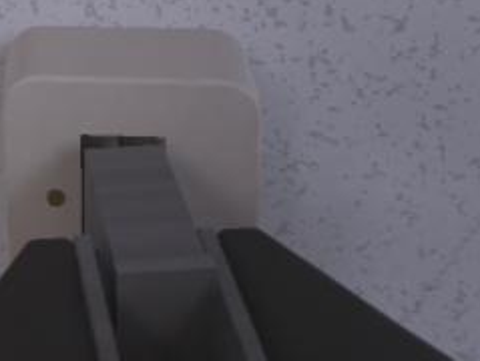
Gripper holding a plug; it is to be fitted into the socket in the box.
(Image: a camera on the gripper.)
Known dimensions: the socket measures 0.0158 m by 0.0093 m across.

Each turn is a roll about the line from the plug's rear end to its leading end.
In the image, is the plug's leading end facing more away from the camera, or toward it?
away
